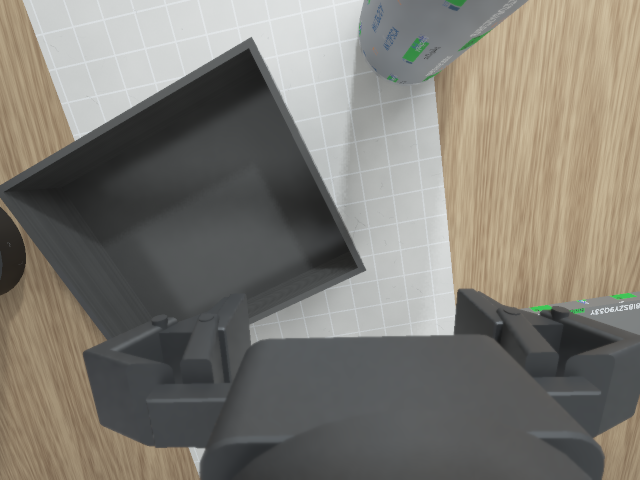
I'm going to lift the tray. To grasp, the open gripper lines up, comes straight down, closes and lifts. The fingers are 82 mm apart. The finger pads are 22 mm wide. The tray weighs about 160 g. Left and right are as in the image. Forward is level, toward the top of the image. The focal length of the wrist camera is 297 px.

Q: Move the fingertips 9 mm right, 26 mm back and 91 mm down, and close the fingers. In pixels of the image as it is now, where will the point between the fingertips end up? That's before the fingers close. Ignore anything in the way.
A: (351, 288)

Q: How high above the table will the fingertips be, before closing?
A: 20 mm

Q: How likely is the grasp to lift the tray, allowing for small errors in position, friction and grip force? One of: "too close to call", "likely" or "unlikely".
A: unlikely
